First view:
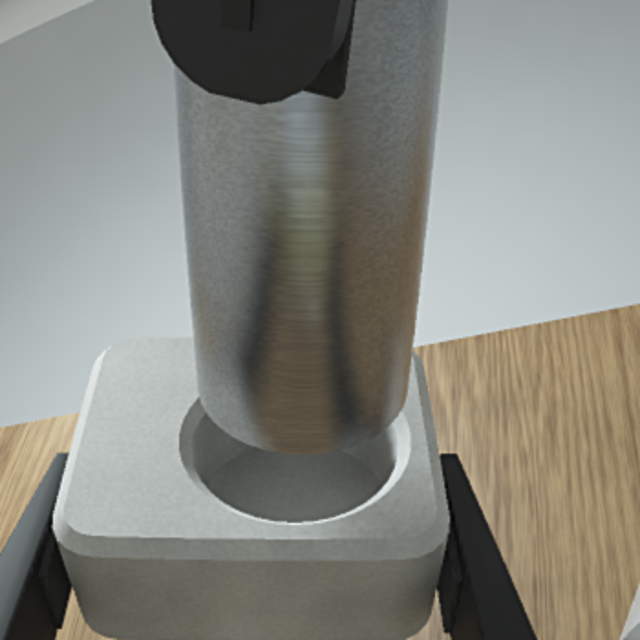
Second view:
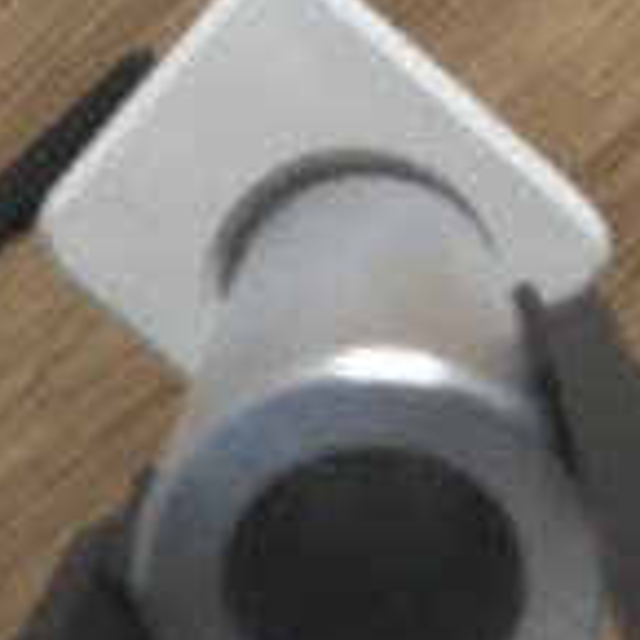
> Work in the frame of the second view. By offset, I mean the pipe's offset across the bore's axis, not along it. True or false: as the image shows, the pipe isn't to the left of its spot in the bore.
True
